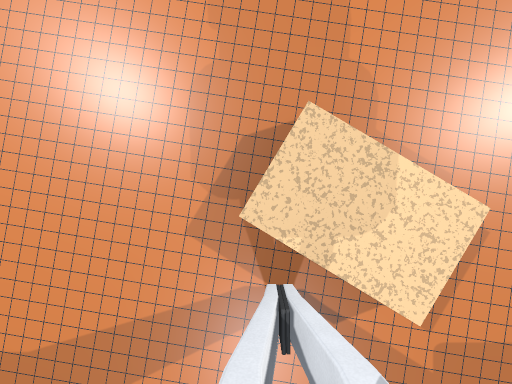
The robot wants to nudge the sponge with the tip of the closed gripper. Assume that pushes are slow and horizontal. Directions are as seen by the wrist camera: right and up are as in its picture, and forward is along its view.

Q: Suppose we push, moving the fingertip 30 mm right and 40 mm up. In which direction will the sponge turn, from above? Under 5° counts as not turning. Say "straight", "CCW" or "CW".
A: straight

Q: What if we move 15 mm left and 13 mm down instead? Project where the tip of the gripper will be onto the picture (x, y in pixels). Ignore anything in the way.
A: (251, 325)
